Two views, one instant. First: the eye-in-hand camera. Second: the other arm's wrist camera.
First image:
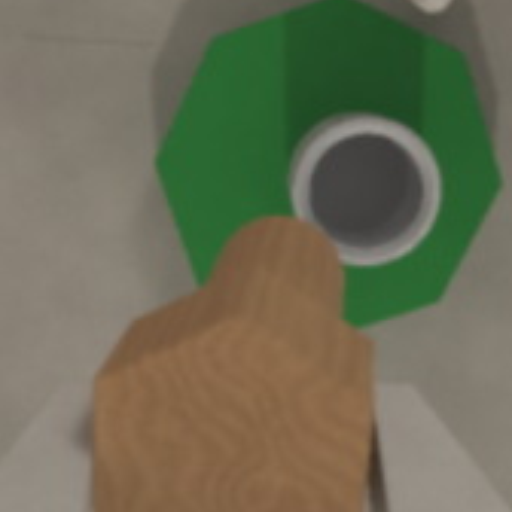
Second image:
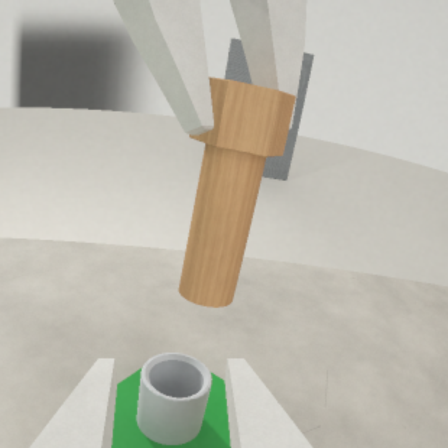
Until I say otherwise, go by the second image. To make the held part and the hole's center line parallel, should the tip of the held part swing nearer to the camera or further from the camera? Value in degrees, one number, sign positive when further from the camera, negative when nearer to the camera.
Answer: 7
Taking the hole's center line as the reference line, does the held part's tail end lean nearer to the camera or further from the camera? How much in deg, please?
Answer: 7° further
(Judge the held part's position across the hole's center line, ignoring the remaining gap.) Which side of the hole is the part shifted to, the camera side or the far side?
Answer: The far side, 24 mm.
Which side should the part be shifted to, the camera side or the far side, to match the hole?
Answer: The camera side, 24 mm.
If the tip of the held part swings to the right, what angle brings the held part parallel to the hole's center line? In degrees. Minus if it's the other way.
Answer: 1
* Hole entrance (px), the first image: (366, 192)
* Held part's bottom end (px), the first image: (279, 278)
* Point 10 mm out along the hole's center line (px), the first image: (371, 196)
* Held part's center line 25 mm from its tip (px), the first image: (270, 311)
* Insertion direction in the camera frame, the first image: [0.01, -0.23, 0.97]
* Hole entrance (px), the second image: (176, 375)
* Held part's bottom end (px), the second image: (205, 294)
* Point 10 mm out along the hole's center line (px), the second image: (179, 359)
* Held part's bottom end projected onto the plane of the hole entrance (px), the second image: (195, 346)
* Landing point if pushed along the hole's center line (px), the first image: (276, 255)
